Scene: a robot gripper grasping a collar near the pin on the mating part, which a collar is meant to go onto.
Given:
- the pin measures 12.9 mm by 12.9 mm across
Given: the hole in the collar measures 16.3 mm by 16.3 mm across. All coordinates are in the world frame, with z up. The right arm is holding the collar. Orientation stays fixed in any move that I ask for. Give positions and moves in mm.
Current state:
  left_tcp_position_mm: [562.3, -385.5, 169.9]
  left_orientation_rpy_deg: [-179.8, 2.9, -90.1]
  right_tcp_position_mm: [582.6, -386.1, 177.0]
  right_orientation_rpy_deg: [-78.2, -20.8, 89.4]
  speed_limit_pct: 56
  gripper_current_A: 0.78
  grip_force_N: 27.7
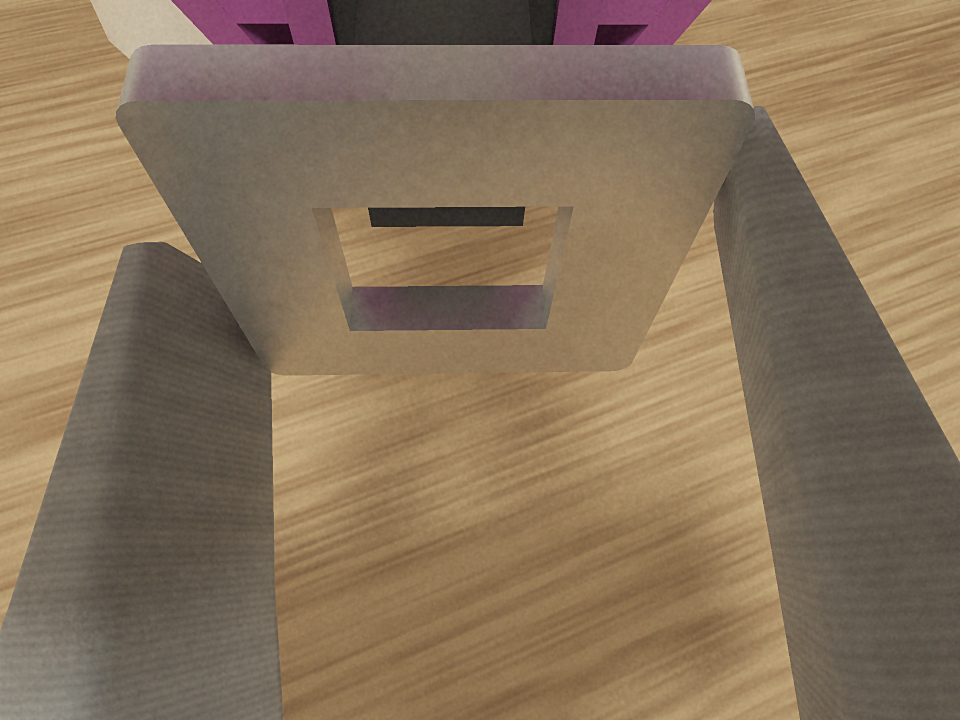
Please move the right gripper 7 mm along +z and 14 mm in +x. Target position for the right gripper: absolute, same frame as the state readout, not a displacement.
[596.6, -386.1, 184.0]
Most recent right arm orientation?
[-78.2, -20.8, 89.4]
